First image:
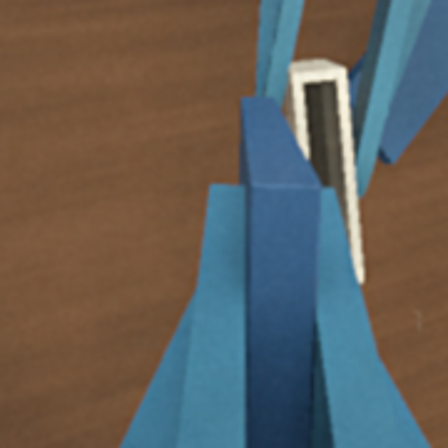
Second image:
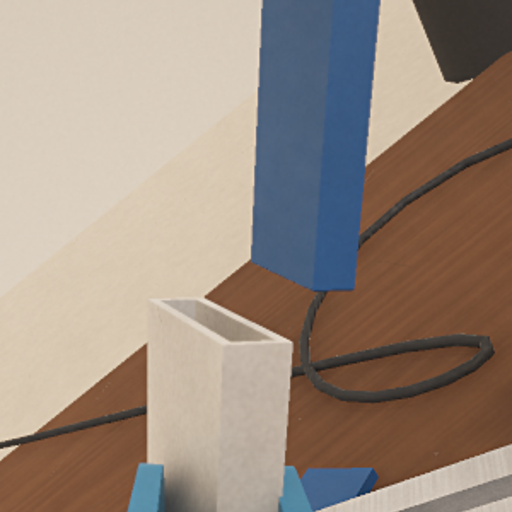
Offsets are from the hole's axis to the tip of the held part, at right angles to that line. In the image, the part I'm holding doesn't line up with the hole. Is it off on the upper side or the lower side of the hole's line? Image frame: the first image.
lower
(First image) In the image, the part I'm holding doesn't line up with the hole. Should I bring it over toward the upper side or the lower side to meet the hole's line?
upper
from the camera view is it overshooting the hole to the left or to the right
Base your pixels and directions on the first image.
to the left
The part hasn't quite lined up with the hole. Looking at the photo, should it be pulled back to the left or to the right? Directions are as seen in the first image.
It should be pulled back to the right.
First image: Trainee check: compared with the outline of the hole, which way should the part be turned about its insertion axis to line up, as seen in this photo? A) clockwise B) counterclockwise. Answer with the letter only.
B
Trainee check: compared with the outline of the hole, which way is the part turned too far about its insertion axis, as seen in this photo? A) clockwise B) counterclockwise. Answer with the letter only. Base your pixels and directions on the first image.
A
